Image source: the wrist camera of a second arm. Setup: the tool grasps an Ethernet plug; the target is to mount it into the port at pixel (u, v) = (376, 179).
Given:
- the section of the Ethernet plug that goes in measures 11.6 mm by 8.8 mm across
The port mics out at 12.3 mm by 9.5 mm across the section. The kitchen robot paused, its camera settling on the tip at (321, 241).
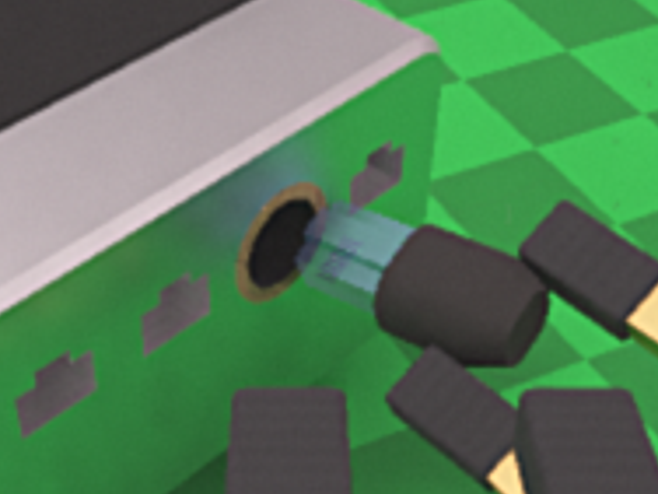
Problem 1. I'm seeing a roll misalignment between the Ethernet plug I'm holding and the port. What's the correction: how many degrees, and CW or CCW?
21° CW
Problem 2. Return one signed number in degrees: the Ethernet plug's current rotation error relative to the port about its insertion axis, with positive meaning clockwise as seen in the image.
-21
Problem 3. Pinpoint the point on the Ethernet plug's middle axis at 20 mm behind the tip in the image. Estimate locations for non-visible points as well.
(435, 289)
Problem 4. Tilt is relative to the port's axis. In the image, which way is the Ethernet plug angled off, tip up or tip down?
Tip down
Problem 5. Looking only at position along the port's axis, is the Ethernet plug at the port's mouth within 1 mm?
yes
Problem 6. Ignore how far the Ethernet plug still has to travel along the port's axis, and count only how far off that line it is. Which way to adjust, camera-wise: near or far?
Far.
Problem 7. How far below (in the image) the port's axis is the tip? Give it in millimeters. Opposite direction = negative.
+12
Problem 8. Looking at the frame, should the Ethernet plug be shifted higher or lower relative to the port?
Higher
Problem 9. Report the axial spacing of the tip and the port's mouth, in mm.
1
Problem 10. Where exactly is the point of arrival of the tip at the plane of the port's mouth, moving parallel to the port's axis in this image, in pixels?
(316, 238)
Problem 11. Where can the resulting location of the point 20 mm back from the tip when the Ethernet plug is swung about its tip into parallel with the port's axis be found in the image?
(427, 305)
